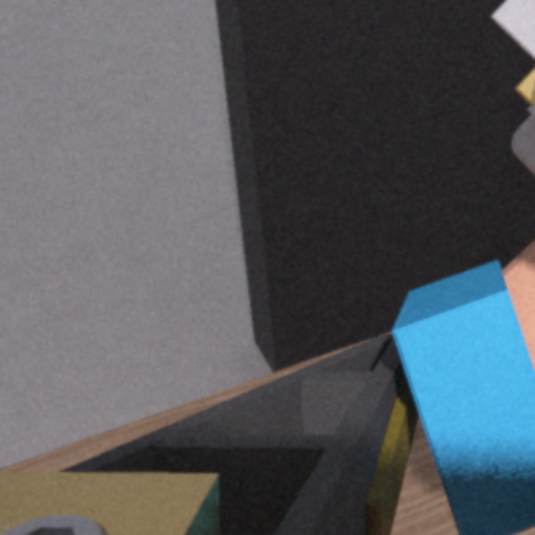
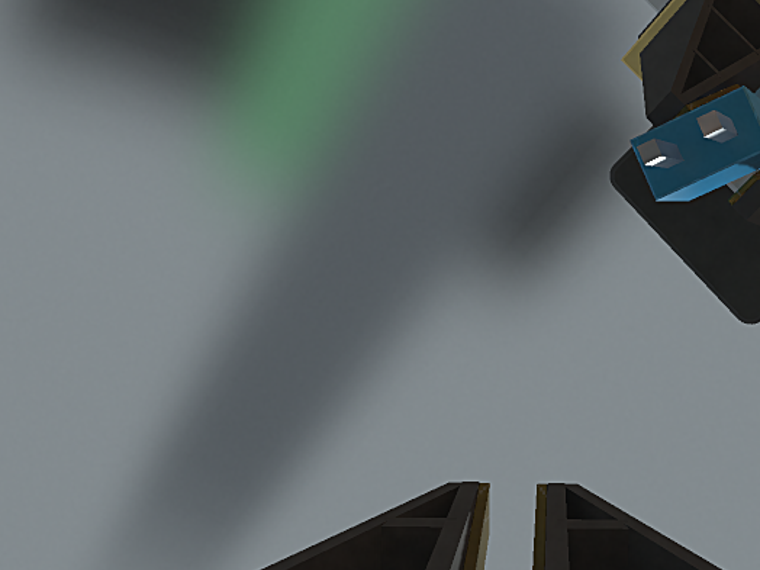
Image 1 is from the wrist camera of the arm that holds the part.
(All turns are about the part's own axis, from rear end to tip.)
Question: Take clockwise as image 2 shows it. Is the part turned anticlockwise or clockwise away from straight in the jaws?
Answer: clockwise

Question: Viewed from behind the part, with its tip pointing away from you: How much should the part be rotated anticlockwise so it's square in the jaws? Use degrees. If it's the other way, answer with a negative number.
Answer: -20
